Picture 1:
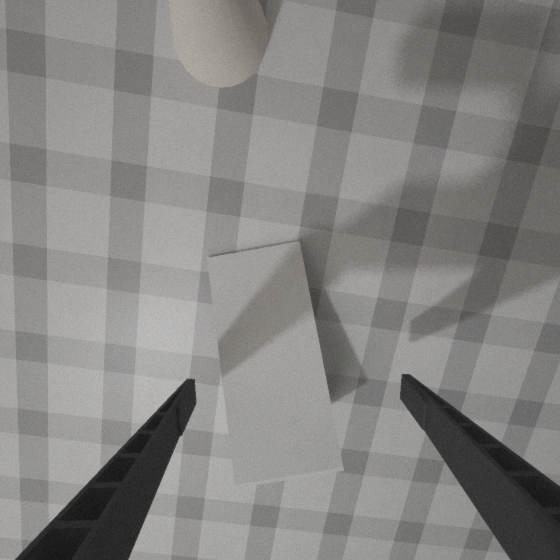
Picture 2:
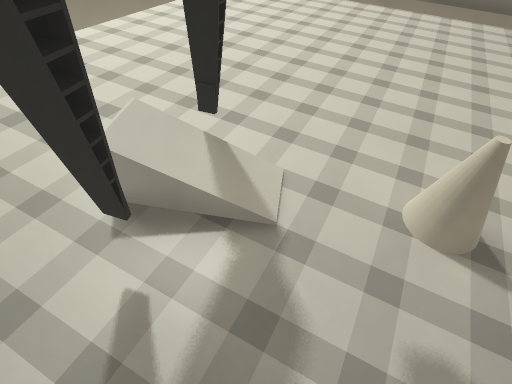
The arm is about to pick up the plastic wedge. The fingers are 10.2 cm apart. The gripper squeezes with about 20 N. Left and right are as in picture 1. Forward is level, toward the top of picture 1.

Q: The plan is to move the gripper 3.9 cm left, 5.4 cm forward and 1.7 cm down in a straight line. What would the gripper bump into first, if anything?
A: Nothing
